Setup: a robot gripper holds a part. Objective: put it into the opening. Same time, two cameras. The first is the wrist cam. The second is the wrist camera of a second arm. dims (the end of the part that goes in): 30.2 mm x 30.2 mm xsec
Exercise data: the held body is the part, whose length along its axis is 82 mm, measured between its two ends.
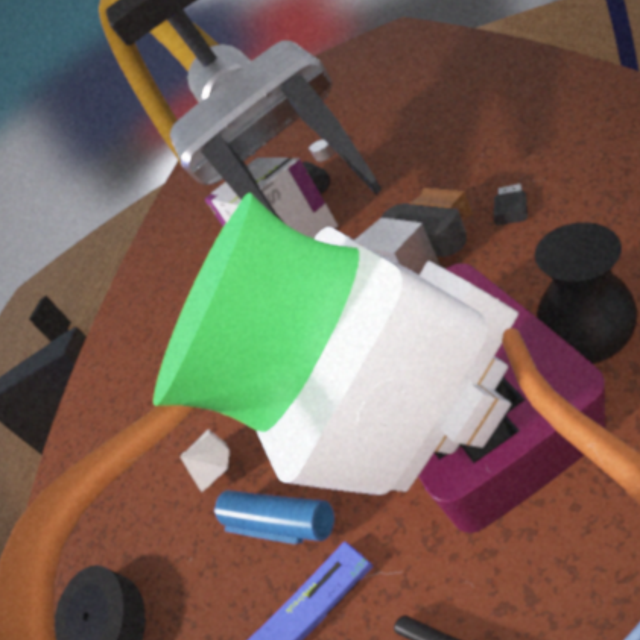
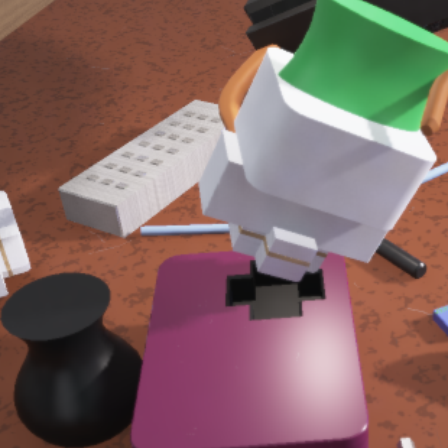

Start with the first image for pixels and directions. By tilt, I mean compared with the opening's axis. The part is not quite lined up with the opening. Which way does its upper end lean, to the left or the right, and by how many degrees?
To the left, 28°

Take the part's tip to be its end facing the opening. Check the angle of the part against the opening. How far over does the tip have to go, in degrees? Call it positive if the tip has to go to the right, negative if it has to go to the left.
-28°

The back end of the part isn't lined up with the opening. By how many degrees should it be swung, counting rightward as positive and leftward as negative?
+28°

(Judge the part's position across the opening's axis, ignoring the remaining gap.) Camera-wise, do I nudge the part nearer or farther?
farther

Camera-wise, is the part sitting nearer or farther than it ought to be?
nearer

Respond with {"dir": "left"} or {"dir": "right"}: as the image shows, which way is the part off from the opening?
{"dir": "right"}

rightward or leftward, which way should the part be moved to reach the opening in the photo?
leftward

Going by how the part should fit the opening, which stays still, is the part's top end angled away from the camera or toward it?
The top end is angled 7 degrees toward the camera.

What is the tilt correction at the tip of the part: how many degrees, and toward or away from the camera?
7° toward the camera

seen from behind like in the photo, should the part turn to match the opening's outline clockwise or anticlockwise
clockwise

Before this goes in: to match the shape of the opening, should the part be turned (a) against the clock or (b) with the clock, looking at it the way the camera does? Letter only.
b

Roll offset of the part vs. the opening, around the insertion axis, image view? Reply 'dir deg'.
ccw 8
